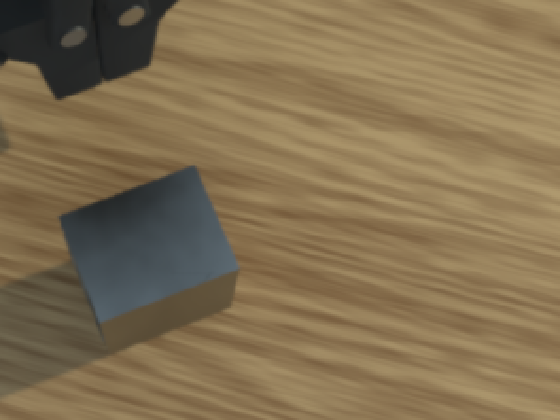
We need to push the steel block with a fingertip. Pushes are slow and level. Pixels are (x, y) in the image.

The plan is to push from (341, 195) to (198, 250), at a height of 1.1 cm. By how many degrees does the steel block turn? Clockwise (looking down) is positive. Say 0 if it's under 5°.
0
